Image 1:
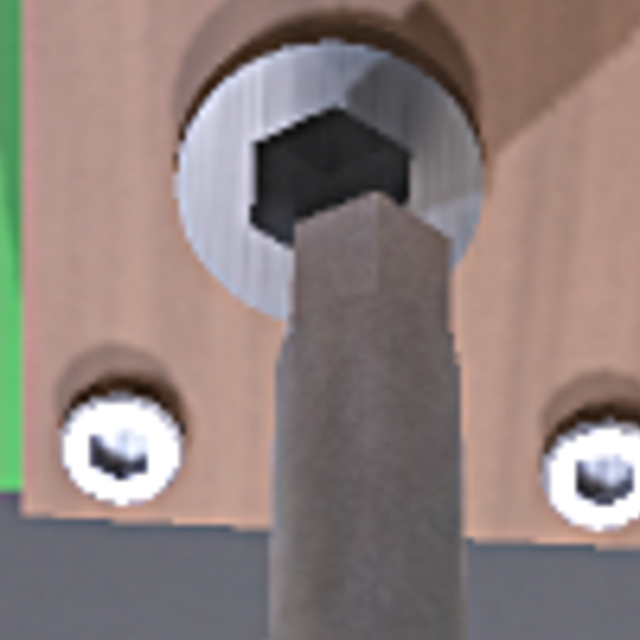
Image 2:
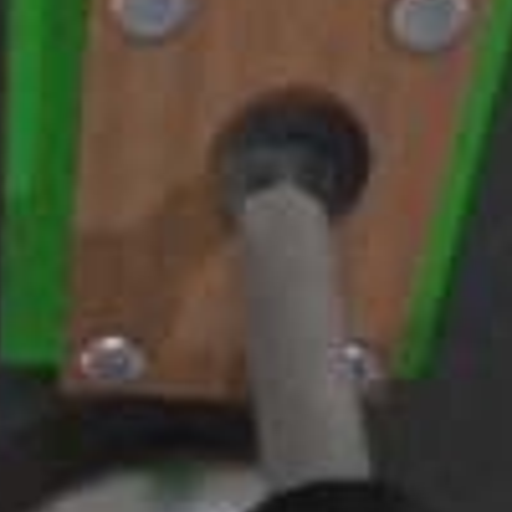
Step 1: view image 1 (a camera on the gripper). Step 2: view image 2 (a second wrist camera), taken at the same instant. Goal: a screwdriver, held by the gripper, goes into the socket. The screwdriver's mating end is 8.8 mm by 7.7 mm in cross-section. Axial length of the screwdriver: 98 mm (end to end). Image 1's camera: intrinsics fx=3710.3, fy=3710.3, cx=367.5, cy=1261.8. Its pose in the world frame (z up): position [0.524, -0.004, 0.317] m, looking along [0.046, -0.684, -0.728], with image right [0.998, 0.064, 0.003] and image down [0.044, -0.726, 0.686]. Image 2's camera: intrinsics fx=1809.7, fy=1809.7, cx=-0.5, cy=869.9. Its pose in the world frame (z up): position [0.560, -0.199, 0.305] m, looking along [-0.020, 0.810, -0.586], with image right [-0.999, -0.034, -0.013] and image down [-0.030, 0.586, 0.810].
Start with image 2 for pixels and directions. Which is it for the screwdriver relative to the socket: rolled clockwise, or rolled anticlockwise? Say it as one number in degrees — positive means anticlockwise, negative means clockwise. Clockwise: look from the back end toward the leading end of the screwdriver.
-2

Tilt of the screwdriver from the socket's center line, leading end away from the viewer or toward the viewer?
away

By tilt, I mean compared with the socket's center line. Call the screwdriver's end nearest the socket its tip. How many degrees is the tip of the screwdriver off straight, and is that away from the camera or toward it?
2°, away from the camera

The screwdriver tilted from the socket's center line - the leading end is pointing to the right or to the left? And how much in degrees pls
1° left

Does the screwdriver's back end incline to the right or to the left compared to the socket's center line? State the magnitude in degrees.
1° right
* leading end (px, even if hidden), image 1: (367, 265)
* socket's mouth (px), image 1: (330, 189)
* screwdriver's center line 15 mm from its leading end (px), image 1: (367, 433)
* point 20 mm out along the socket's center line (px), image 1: (328, 389)
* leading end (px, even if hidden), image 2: (278, 219)
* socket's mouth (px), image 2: (291, 171)
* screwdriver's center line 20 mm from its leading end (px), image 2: (296, 342)
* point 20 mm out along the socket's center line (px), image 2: (308, 295)
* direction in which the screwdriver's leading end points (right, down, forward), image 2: [0.01, -0.79, 0.62]
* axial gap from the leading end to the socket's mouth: 7.9 mm
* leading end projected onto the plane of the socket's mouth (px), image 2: (272, 171)
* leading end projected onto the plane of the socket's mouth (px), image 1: (367, 189)

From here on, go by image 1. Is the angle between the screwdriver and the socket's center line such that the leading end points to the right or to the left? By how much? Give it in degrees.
0°

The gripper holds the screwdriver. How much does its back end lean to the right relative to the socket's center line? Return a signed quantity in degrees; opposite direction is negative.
0
